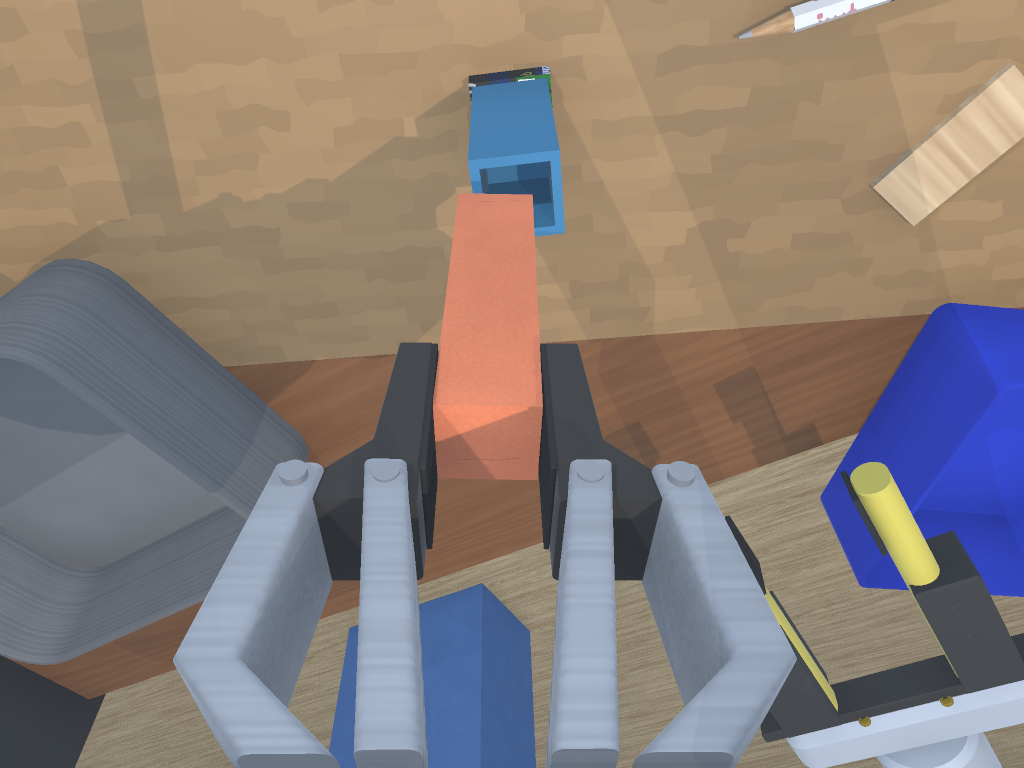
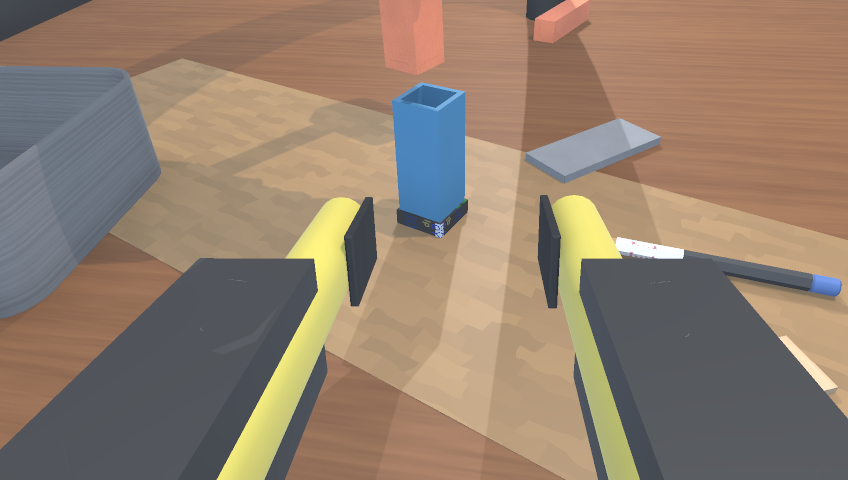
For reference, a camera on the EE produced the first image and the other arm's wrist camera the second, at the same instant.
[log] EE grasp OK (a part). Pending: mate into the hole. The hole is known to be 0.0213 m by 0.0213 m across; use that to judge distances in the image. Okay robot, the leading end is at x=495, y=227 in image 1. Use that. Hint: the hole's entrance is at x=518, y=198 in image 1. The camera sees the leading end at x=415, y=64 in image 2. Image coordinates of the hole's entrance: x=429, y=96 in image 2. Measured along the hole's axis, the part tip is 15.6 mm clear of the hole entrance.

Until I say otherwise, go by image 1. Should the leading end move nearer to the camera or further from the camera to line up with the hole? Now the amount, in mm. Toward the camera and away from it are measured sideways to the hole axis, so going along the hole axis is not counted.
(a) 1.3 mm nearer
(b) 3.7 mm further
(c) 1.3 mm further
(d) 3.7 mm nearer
a
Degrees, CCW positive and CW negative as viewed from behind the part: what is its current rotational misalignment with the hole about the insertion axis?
-7.5°
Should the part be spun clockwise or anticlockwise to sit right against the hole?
anticlockwise
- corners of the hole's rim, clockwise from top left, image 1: x=479, y=169, x=550, y=160, x=555, y=225, x=488, y=233
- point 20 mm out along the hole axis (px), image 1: x=520, y=229
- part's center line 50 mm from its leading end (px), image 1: x=491, y=329
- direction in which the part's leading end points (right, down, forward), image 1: [0.01, -0.66, 0.75]
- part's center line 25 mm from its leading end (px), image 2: x=411, y=13
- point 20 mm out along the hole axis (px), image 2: x=427, y=57
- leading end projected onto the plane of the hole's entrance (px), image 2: x=416, y=93
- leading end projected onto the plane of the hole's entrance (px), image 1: x=495, y=203
